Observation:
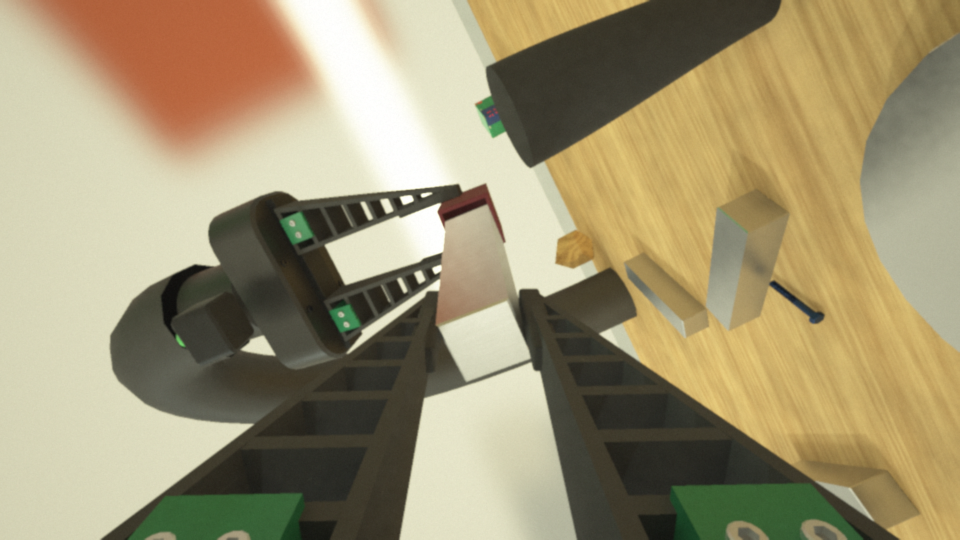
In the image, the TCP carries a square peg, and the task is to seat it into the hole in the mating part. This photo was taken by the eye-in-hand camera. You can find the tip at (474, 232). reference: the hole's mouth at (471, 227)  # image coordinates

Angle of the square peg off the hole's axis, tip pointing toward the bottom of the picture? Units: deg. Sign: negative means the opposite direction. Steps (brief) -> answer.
Tip at (474, 232)
50 mm back along its center line: (479, 275)
If it were straight, that would be at (473, 261)
The difference has a component of 14.7 px toward the bottom of the picture
At about 2.48 px/mm, that's 14.7 / 2.48 = 5.9 mm
Its rear end leans asin(5.9 / 50) = 7° that way, so its tip points toward the top of the picture
So: -7
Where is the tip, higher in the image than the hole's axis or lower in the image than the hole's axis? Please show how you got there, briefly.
Tip at (474, 232), hole at (471, 227)
Gap along the axis ≈ 24.8 mm
Pushed straight in, it lands at (475, 222)
Its miss has a component of 4.6 px toward the top of the picture
Scale that way ≈ 1.8 px/mm
Offset = 4.6 / 1.8 = 2.6 mm
So: higher
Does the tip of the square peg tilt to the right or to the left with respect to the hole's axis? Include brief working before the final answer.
Tip at (474, 232)
50 mm back along its center line: (479, 275)
If it were straight, that would be at (473, 261)
The difference has a component of 5.5 px to the right
At about 2.6 px/mm, that's 5.5 / 2.6 = 2.1 mm
Its rear end leans asin(2.1 / 50) = 2° that way, so its tip points to the left
So: left
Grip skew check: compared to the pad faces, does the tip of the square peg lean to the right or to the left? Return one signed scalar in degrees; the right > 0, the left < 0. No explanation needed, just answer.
-2
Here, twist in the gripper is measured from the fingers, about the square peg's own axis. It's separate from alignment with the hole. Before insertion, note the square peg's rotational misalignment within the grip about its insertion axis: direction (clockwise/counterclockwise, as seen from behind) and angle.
Counterclockwise, 21°
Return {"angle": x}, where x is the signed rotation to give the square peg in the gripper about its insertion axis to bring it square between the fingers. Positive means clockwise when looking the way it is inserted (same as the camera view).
{"angle": 21}
